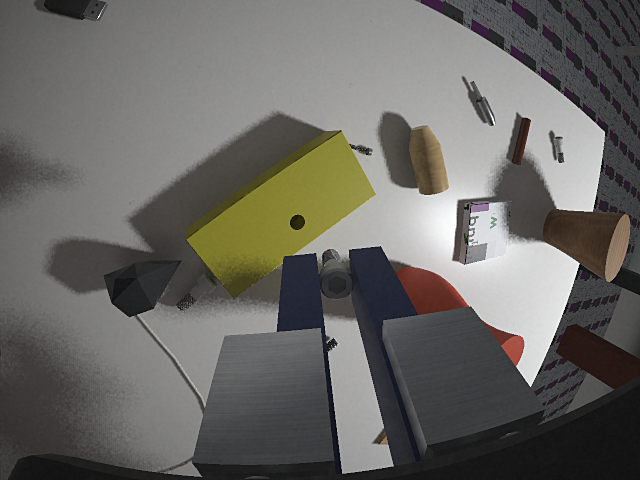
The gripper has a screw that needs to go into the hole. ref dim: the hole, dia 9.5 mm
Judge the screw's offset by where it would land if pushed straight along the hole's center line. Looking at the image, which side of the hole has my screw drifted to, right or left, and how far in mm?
Left, 2.7 mm

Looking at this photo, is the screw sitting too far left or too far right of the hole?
It's sitting too far left.

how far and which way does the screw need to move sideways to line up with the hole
2.7 mm right

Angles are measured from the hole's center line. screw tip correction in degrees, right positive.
-18

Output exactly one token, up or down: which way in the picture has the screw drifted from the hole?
down
